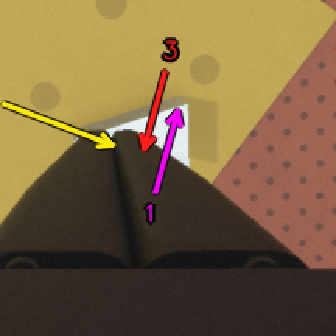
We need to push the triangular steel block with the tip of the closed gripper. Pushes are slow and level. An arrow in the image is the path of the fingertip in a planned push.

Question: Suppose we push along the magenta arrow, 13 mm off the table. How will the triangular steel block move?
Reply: It slides, and turns counterclockwise by about 60° (seen from above).

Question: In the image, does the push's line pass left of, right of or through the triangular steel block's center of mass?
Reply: Right of it

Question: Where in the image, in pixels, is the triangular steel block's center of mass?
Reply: (147, 132)

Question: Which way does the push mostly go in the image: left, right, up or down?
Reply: up

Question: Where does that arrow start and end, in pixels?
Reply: From (155, 192) to (177, 111)
